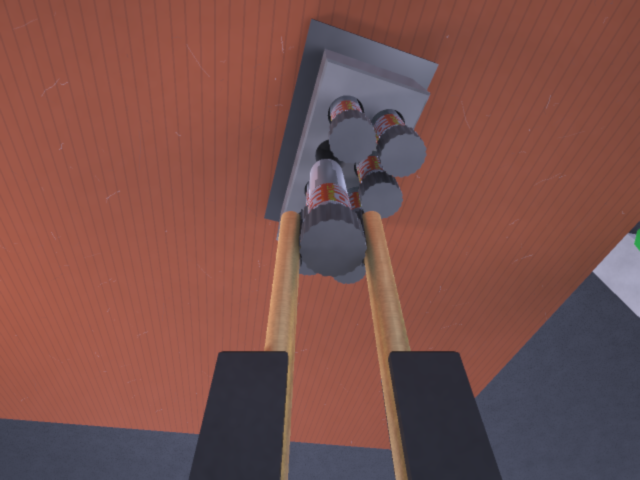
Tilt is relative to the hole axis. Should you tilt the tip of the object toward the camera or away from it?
toward

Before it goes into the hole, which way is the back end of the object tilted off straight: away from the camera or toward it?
The back end is tilted 7° toward the camera.

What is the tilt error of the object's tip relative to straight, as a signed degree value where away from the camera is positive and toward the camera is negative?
+7°

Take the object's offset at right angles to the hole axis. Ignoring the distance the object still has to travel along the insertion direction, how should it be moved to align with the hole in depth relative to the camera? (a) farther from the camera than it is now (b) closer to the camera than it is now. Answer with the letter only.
a

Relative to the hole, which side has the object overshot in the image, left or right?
Left

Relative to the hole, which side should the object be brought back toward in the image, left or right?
Right

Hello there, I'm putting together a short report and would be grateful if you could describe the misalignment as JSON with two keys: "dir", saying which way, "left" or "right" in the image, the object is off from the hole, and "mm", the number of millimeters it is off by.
{"dir": "left", "mm": 5}
